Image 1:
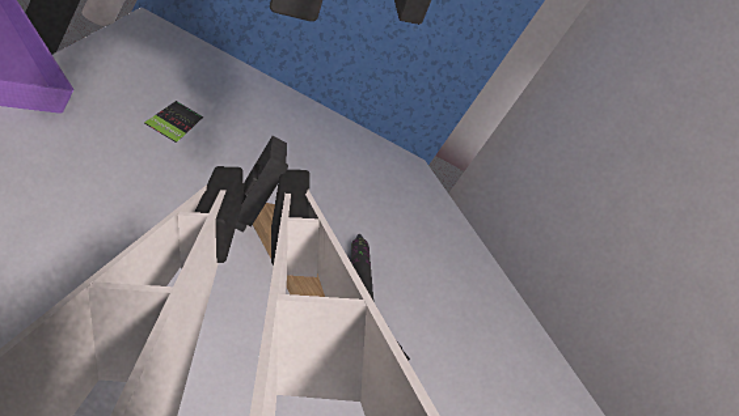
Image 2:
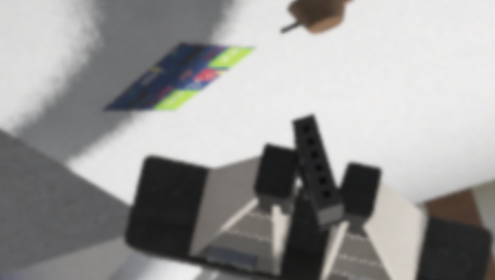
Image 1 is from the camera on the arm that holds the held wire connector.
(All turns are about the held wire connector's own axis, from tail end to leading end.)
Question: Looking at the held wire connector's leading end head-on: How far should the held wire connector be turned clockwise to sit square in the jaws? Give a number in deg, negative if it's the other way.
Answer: 29
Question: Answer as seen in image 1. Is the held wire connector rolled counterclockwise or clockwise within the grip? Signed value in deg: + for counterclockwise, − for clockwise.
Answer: -29
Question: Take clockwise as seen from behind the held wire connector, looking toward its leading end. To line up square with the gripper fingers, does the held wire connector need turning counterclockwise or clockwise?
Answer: counterclockwise
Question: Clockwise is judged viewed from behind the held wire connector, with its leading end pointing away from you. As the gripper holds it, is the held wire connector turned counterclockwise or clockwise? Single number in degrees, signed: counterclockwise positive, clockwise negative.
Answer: -29
